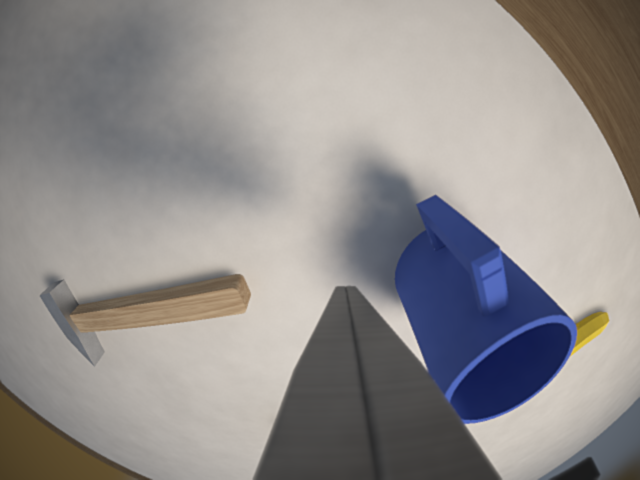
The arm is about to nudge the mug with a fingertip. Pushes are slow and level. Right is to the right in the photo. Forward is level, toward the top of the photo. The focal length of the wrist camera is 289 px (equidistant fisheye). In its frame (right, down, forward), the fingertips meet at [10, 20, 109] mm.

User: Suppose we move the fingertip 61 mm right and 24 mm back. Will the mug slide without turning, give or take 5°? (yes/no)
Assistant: yes

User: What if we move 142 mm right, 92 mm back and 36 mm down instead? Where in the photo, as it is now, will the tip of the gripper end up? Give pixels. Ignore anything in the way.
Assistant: [511, 350]

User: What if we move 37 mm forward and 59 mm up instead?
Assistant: [391, 313]
